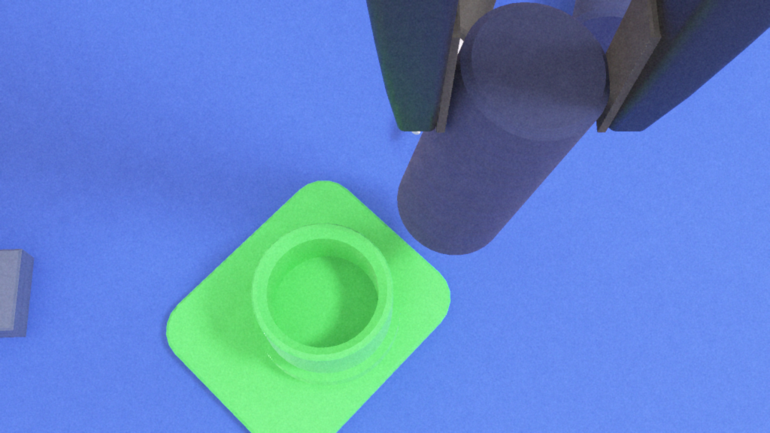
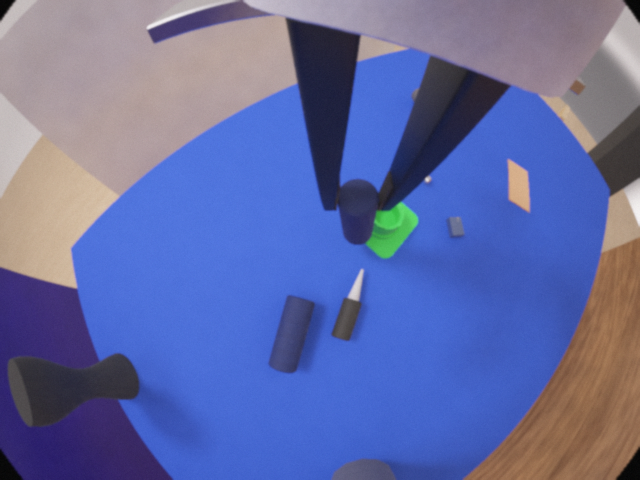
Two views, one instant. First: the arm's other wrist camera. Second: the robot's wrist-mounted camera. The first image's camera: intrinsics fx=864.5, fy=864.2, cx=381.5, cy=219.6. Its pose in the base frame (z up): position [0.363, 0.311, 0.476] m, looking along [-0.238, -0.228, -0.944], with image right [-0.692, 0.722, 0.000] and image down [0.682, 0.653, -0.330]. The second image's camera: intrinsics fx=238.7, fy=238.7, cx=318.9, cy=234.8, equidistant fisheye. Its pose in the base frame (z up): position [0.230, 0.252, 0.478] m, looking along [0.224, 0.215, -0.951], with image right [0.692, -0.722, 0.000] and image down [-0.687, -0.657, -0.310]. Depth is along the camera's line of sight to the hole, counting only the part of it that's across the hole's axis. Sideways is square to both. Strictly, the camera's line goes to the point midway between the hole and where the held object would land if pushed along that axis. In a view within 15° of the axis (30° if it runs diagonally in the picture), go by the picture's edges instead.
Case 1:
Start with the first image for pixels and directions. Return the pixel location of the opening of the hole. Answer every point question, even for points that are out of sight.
[322, 289]
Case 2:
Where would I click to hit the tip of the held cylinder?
[450, 204]
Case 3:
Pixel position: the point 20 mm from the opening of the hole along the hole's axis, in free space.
[315, 265]
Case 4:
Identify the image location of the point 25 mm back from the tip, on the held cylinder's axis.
[476, 163]
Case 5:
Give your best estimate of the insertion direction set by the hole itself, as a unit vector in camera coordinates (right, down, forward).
[0.00, 0.33, 0.94]
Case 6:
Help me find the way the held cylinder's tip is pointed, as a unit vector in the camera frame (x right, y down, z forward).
[-0.15, 0.33, 0.93]
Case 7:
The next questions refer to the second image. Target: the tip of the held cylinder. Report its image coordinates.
[357, 231]
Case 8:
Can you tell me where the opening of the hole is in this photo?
[387, 212]
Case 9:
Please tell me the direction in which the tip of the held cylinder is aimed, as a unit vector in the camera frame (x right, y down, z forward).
[0.15, 0.31, 0.94]
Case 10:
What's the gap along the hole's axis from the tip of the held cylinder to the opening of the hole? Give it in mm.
4 mm
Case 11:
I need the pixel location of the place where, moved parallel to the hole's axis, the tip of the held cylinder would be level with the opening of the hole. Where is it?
[356, 232]
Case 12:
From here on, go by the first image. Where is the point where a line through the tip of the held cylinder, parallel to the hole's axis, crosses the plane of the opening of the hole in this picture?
[448, 210]
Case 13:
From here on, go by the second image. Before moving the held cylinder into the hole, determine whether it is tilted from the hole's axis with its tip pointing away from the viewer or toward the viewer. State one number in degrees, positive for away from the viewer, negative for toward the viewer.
5
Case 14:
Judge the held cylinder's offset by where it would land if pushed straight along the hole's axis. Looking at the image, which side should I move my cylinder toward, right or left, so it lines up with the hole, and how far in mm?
Right, 15 mm
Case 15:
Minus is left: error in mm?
-15 mm
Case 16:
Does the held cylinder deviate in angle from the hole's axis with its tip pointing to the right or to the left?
Right
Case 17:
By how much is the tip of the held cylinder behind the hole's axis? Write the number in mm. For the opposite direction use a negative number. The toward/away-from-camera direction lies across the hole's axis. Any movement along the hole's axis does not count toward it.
-33
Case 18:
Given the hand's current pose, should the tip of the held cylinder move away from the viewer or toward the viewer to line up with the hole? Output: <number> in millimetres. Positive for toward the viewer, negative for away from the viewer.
-33
